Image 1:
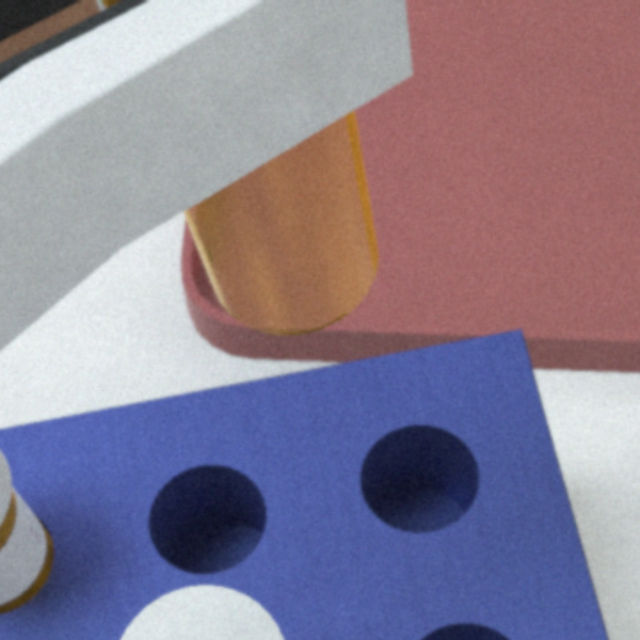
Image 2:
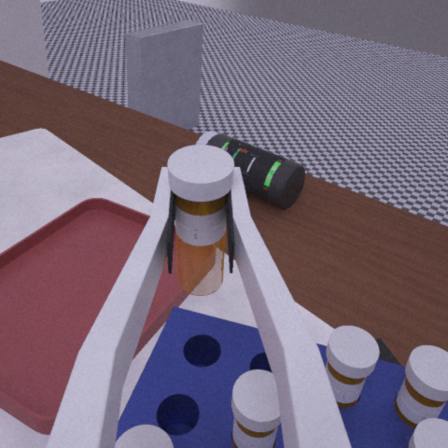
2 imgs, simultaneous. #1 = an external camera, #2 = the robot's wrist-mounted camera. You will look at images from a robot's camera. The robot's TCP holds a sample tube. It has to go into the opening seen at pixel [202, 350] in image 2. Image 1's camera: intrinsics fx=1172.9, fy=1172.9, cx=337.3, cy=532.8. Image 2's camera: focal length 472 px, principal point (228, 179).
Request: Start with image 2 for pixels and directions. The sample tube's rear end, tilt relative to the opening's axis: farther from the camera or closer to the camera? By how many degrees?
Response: 3 degrees closer

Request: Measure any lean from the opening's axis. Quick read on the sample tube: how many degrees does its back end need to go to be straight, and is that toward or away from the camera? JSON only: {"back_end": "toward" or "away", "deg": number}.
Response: {"back_end": "away", "deg": 3}

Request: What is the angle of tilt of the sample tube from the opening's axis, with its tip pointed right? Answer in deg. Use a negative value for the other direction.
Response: 1

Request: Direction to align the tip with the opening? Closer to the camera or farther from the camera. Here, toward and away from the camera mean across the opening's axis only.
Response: farther

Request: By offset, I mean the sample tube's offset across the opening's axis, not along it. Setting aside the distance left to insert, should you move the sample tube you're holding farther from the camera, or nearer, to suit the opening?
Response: Farther

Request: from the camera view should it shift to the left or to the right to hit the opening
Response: to the right

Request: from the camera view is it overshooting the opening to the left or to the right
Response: to the left
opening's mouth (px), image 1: (419, 477)
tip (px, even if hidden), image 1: (295, 267)
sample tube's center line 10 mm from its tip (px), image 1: (281, 214)
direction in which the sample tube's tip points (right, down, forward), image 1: [0.13, 0.37, 0.92]
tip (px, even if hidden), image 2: (200, 279)
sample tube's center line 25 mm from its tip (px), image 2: (200, 238)
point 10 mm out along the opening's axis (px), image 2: (202, 338)
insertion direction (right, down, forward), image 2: [-0.05, 0.83, 0.56]
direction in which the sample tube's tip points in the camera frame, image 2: [-0.04, 0.79, 0.61]
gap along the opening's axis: 71 mm
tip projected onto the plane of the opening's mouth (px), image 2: (197, 375)
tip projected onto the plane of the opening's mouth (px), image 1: (337, 507)

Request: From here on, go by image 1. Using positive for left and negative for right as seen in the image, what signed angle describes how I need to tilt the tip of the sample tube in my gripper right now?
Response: 4°

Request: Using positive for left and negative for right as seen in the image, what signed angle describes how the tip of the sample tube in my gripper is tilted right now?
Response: -4°
